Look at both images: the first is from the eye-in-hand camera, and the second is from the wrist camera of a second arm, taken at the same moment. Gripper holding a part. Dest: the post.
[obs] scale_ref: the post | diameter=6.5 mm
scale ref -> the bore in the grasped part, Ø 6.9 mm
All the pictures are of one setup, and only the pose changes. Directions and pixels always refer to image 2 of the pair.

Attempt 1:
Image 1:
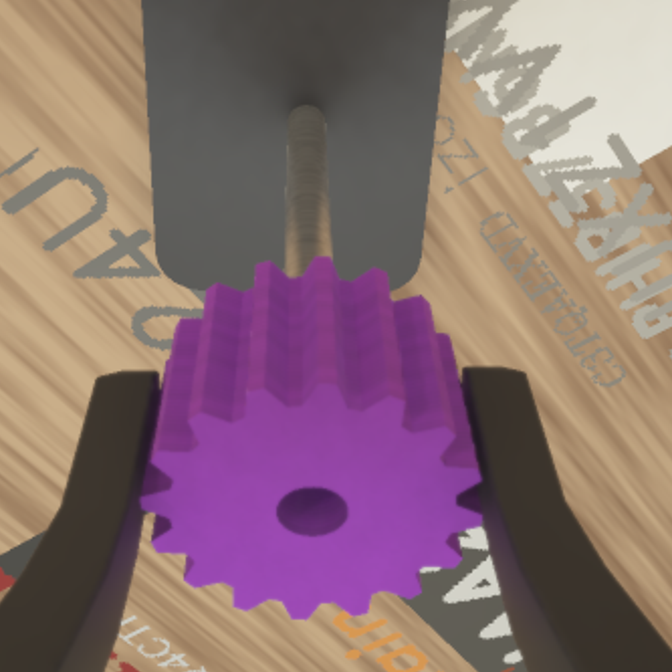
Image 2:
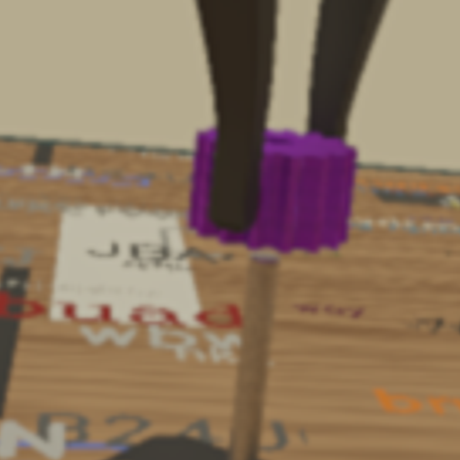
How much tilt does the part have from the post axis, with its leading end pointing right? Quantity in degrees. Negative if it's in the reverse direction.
0
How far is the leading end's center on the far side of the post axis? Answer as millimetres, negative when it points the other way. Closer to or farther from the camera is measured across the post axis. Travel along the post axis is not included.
0
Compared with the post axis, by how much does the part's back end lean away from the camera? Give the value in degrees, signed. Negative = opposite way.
0
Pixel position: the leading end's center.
[267, 231]
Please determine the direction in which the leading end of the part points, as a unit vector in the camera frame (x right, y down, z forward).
[-0.11, 0.98, 0.19]

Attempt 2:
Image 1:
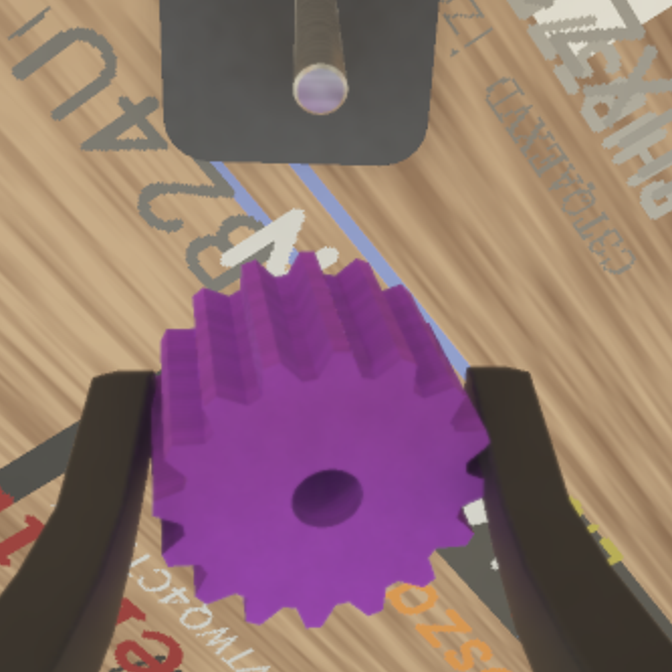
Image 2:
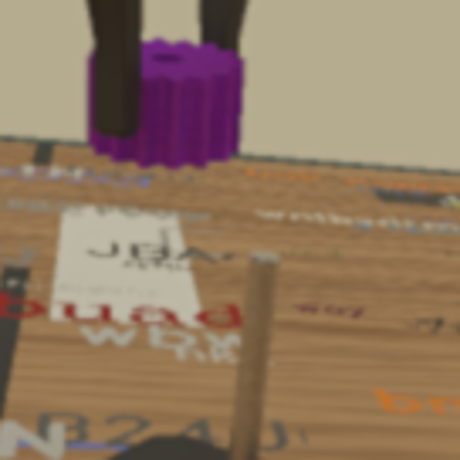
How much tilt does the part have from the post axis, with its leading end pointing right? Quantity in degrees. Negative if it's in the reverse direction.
2
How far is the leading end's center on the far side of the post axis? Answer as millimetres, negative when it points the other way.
16
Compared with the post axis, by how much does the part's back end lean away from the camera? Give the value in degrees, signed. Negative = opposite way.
-9
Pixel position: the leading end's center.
[164, 143]
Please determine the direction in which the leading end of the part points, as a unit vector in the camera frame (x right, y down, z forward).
[-0.08, 0.93, 0.35]
